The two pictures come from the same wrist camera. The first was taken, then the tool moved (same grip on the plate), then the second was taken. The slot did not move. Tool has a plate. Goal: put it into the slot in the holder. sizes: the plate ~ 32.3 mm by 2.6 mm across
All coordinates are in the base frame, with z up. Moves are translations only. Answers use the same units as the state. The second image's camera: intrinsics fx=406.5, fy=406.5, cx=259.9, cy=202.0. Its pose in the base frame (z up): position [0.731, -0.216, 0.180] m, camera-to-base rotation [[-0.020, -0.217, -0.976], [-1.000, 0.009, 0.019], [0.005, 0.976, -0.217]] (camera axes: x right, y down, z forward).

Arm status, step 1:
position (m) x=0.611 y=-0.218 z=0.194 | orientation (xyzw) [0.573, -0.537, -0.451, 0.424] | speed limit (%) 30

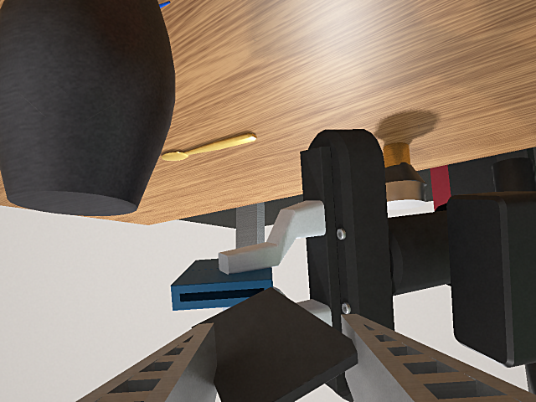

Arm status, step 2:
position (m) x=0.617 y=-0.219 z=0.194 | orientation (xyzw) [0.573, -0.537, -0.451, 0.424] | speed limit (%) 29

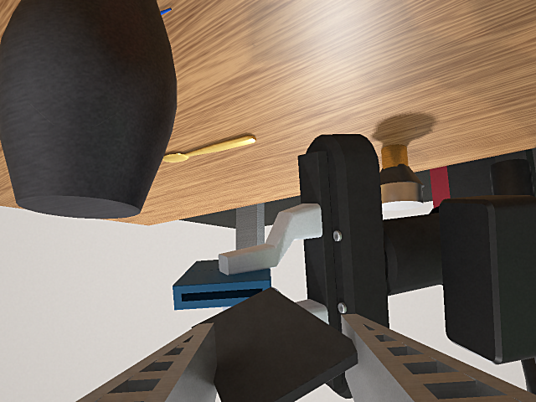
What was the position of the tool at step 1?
x=0.611 y=-0.218 z=0.194
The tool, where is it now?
x=0.617 y=-0.219 z=0.194
